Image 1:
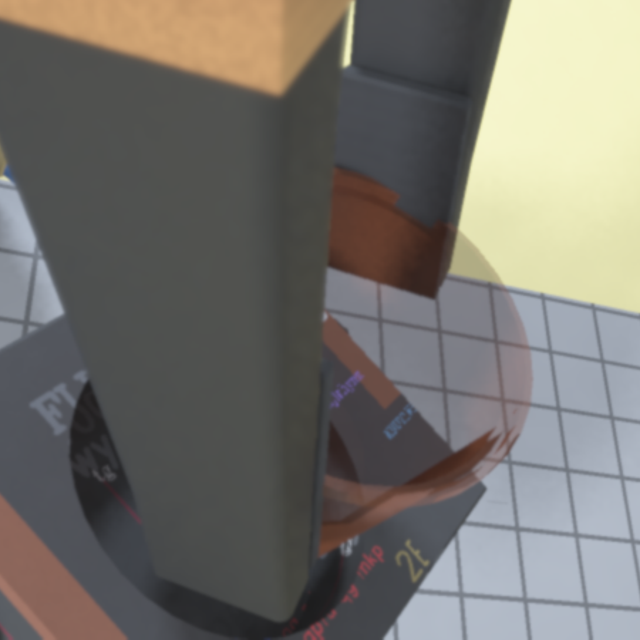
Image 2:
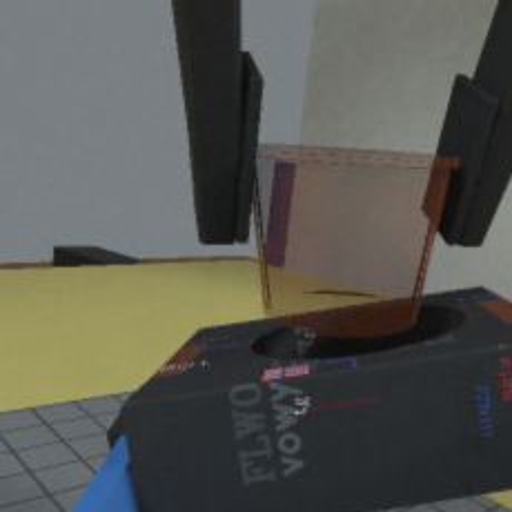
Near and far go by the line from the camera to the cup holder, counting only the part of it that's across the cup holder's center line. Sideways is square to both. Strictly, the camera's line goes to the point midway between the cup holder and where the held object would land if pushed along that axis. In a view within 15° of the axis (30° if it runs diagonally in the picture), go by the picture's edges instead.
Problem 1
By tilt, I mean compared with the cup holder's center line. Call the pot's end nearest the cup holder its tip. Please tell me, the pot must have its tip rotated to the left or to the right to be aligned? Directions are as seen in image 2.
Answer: To the right.
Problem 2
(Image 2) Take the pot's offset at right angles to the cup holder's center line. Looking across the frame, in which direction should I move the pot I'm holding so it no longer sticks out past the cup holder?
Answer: To the right.
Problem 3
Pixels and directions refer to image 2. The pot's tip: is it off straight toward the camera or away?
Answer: Away, by 6°.
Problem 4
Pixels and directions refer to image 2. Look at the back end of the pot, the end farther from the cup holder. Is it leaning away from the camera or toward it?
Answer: Toward it
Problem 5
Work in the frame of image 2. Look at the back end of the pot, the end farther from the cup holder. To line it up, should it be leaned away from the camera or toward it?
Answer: Away
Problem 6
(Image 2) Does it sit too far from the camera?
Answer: Yes.
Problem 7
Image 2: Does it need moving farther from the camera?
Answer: No.
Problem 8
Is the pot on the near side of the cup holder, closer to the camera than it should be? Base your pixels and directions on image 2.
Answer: No
